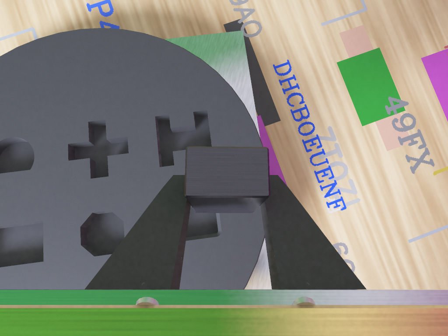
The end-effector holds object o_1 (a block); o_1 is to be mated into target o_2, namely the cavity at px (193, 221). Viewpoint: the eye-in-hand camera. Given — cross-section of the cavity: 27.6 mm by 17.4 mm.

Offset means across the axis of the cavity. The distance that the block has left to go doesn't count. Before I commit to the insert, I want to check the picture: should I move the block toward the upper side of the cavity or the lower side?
Move it toward the lower side in the picture.
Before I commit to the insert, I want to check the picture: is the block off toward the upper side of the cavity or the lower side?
It's off toward the upper side in the picture.
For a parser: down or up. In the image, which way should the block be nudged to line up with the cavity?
down
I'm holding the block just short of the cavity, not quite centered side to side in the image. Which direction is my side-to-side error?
Rightward.
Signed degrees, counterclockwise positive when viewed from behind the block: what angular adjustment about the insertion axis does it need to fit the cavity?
+8
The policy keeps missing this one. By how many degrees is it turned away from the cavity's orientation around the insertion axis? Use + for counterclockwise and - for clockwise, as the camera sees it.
-8°
